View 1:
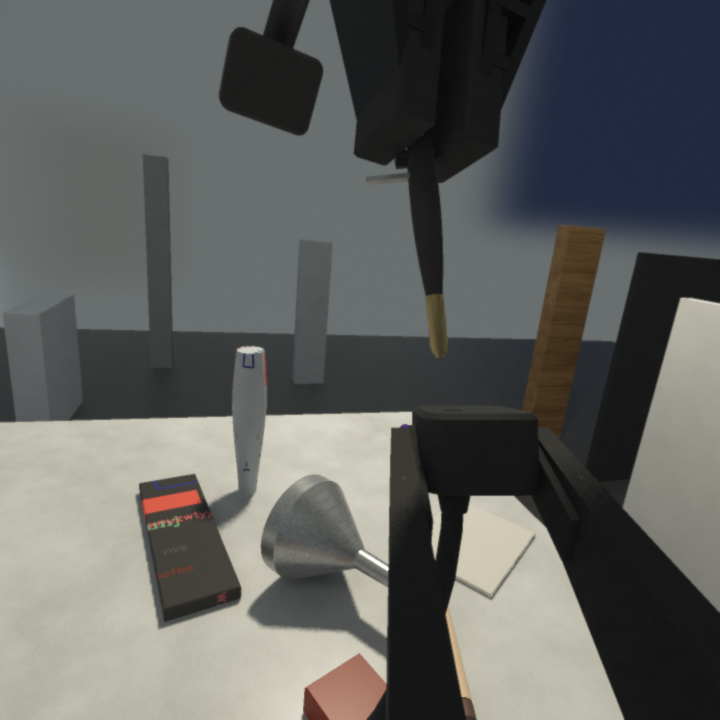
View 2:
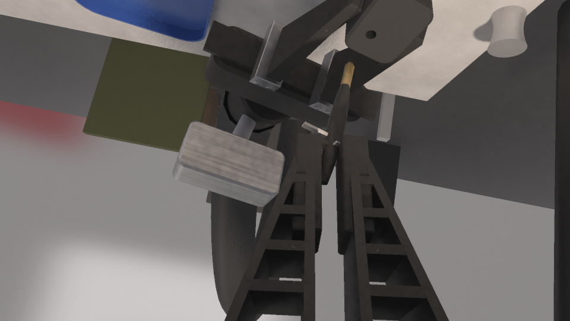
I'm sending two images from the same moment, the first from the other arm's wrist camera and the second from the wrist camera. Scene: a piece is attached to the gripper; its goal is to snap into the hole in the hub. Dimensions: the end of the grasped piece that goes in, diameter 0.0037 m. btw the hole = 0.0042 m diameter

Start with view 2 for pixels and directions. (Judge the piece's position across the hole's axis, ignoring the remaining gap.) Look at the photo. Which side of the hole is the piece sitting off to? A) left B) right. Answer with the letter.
A
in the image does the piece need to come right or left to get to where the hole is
right
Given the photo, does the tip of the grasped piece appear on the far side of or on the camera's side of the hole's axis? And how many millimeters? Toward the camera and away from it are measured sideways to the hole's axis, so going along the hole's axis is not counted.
far side, 4.3 mm
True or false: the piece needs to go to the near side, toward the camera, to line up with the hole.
True
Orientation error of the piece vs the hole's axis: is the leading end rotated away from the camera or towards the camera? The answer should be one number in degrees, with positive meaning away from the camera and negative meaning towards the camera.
1
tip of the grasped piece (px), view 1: [440, 357]
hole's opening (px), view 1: [453, 410]
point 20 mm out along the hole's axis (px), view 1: [452, 320]
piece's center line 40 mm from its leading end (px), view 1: [421, 163]
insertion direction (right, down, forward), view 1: [0.00, 1.00, -0.03]
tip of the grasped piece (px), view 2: [350, 63]
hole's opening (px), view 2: [370, 34]
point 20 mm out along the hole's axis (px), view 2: [369, 71]
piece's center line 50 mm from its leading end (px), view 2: [326, 169]
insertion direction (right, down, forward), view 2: [0.14, -0.83, 0.53]
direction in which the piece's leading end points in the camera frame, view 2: [0.24, -0.81, 0.53]
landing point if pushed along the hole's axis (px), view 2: [351, 43]
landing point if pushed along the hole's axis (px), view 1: [440, 412]
